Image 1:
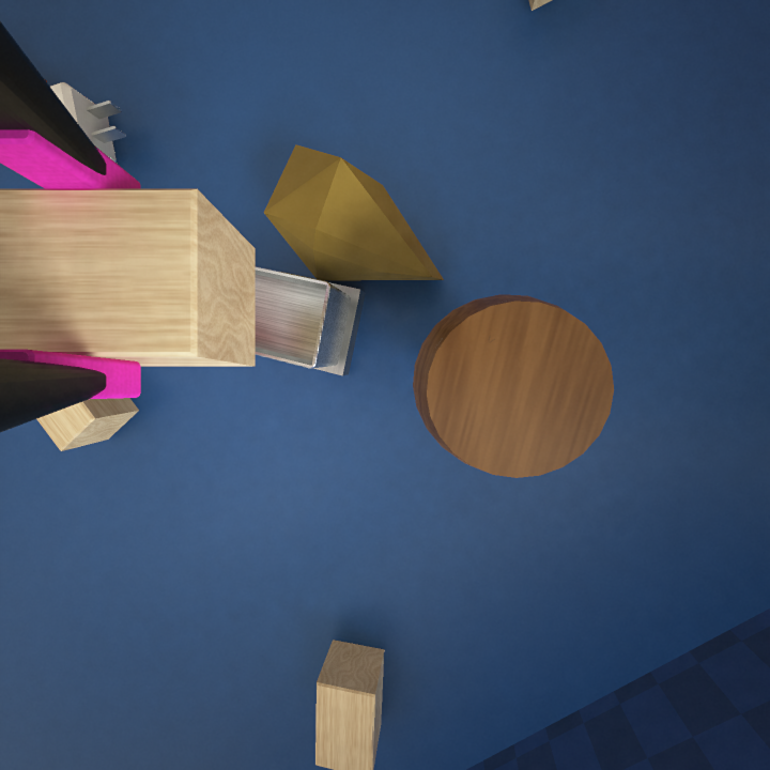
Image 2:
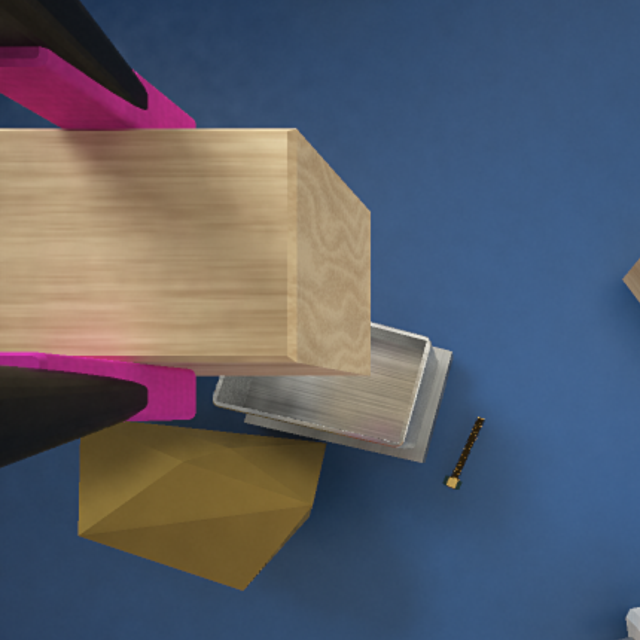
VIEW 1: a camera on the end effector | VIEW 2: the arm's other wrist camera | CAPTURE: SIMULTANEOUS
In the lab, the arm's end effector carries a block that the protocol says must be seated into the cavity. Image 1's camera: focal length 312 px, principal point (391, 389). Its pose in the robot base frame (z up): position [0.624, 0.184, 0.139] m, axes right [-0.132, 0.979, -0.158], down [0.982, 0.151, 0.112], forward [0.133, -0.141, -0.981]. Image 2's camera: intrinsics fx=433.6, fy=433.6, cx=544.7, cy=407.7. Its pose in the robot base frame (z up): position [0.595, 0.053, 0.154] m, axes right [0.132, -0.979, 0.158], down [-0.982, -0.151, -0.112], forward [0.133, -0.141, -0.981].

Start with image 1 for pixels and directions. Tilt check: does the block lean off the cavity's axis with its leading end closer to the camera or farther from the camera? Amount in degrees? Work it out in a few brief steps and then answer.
If it were straight, the block would be seen about 45° from end-on
It's seen about 38° from end-on
Its rear end leans 45 - 38 = 7° closer to the camera, so its leading end points farther from the camera
=> Farther, 7 deg
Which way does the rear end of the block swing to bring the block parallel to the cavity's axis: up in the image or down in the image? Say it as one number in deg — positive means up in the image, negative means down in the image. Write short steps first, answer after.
Leading end at (162, 308)
20 mm back along its center line: (94, 284)
If it were straight, that would be at (82, 295)
The difference has a component of 13.1 px up in the image
At about 4.64 px/mm, that's 13.1 / 4.64 = 2.8 mm
Its rear end leans asin(2.8 / 20) = 8° that way, so its leading end points down in the image
=> -8
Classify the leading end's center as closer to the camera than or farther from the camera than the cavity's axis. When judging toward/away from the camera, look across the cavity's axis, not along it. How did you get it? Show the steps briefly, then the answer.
Image 1: leading end at (162, 308), cavity at (261, 312)
Image 2: leading end at (241, 294), cavity at (326, 369)
Let g be the gap along the axis, d the offset away from image 1's camera, and s the offset downward in image 1
s ≈ 5.0 mm
In image 1 it looks 25.4 mm out along the axis: 0.53 g + 0.85 d - 0.03 s = 25.4
In image 2 it looks 20.8 mm out along the axis: 0.35 g - 0.88 d + 0.31 s = 20.8
Solving: g = 50.9 mm, d = -1.6 mm
=> Closer
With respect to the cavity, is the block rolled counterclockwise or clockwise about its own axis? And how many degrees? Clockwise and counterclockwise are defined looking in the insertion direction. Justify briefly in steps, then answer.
Across its leading end, its midline runs from (162, 363) to (162, 252)
Matched to the cavity, that would run from (148, 362) to (175, 254)
So it's rolled about 14° counterclockwise
=> Counterclockwise, 14 deg
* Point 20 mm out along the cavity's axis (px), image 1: (231, 305)
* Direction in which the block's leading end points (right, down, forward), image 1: [0.00, 0.00, 1.00]
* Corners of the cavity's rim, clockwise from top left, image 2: (252, 294), (426, 340), (398, 443), (215, 401)
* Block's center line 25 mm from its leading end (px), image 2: (120, 250)
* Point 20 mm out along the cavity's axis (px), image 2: (301, 355)
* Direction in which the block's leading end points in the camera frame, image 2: [0.00, 0.00, 1.00]
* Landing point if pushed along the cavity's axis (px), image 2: (325, 353)
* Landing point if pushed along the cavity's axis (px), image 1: (262, 324)
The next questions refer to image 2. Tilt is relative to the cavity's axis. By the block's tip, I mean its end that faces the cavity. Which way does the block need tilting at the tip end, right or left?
Left
